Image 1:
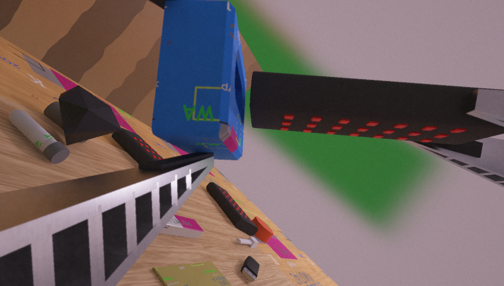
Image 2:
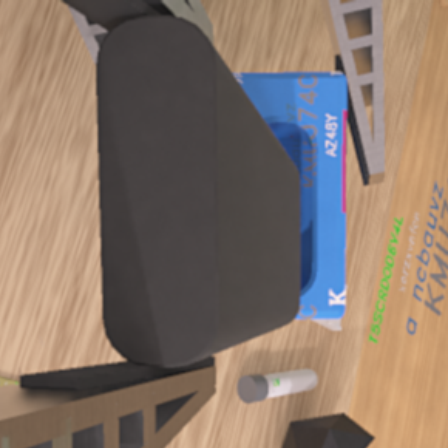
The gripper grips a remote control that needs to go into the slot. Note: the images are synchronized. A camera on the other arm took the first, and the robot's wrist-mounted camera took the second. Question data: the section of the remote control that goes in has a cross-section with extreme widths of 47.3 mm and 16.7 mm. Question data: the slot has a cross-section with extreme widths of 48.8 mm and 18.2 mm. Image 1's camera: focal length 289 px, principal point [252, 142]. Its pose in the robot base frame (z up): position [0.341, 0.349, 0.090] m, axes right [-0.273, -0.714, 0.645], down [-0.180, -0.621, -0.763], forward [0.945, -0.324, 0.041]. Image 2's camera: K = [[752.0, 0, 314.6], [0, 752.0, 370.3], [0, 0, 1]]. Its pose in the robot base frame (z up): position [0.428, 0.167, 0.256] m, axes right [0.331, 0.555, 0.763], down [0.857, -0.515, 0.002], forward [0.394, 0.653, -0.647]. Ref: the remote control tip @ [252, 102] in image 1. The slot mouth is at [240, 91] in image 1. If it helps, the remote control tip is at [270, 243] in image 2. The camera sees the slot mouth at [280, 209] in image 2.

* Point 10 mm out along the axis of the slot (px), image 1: [263, 91]
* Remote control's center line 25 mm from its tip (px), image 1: [304, 107]
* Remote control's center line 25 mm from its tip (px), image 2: [256, 236]
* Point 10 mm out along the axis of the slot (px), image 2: [277, 204]
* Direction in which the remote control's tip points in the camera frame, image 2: [0.08, -0.11, 0.99]
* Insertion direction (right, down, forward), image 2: [0.04, -0.10, 0.99]
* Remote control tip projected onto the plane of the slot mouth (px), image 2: [272, 244]
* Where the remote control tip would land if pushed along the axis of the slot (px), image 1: [242, 102]

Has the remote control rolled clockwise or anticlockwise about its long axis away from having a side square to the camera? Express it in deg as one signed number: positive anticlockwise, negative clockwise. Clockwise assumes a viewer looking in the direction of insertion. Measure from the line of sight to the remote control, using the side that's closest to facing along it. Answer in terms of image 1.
-17

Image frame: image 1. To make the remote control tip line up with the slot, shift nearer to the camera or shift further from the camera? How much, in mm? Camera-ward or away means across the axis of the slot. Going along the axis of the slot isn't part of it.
Nearer, 9 mm

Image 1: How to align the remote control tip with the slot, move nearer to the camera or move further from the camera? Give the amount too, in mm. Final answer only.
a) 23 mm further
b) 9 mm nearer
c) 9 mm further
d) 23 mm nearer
b

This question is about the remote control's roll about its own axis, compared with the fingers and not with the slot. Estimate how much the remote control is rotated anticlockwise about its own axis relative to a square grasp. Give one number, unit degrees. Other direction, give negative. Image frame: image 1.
0

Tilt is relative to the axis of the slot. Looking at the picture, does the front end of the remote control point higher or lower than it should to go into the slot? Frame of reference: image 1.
higher

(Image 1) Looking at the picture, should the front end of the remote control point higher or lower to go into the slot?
lower
